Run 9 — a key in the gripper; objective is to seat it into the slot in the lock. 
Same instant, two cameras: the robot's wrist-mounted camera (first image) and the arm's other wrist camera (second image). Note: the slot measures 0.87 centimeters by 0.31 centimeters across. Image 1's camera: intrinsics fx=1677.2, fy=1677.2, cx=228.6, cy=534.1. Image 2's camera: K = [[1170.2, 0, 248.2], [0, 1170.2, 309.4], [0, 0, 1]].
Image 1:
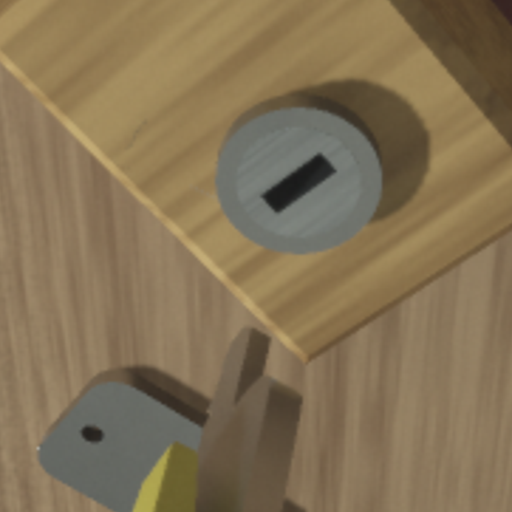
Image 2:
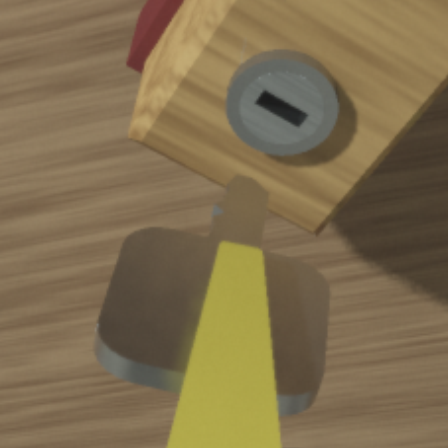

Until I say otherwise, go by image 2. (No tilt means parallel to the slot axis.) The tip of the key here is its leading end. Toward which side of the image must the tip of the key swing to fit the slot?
Left

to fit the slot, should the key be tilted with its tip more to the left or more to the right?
left

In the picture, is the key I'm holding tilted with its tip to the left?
No

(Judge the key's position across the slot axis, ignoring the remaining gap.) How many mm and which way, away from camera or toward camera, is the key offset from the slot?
2.9 mm toward the camera.

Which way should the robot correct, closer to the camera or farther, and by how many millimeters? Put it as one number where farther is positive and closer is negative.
+2.9 mm

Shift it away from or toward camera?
Away

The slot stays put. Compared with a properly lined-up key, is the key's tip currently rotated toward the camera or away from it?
The tip is rotated 4.7° away from the camera.

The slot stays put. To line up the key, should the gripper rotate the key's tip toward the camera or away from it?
Rotate the tip 4.7° toward the camera.

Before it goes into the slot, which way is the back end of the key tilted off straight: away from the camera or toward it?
The back end is tilted 4.7° toward the camera.

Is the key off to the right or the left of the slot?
It's off to the left.

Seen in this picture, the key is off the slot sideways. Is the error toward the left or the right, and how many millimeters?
Toward the left, 5.0 mm

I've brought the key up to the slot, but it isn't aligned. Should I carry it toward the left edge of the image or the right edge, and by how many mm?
The right edge, 5.0 mm

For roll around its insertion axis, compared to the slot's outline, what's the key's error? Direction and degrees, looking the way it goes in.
Counterclockwise 19.2°
